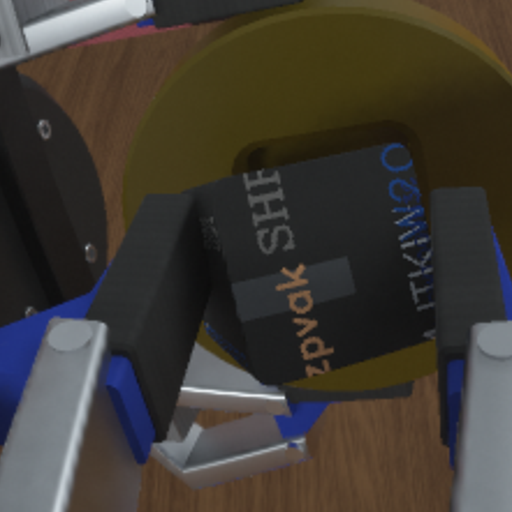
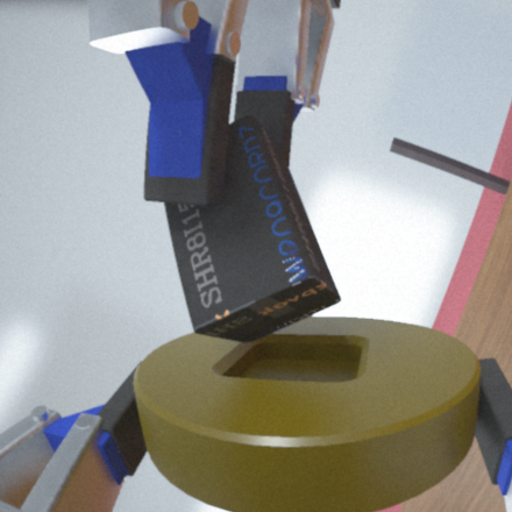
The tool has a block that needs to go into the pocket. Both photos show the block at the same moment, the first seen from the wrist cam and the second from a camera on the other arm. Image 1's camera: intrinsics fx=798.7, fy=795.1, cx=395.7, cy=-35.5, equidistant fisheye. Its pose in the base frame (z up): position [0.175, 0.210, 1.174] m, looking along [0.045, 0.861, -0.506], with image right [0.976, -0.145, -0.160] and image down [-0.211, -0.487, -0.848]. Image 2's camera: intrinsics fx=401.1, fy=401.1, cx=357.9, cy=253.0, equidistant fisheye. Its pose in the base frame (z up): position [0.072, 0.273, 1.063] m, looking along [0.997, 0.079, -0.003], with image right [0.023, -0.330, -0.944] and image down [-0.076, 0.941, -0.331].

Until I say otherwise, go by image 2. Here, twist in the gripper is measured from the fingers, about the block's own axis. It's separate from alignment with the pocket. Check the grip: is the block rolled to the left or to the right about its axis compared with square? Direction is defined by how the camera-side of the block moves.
right
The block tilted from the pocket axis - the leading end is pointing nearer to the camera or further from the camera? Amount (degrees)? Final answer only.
nearer, 28 degrees
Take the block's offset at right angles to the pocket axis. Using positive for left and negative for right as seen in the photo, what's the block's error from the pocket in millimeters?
+4.4 mm
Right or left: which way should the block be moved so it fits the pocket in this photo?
right
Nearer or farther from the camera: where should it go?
farther
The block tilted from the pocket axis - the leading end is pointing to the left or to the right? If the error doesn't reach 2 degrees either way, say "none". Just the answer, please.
right
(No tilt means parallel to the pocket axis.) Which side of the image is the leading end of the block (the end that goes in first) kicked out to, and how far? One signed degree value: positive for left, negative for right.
-17°
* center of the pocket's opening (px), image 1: (337, 216)
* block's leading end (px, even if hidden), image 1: (265, 252)
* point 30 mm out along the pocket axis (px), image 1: (341, 309)
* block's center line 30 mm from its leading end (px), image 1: (314, 260)
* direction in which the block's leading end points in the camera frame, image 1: [-0.36, 0.31, 0.88]
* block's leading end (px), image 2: (274, 316)
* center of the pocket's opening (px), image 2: (296, 353)
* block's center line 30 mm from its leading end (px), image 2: (234, 195)
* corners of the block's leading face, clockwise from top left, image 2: (189, 332), (313, 275), (344, 301), (247, 343)
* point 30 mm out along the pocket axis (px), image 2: (292, 225)
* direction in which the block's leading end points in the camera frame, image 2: [0.38, 0.87, -0.32]
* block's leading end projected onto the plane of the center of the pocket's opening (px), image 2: (278, 371)
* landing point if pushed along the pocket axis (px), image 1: (270, 219)
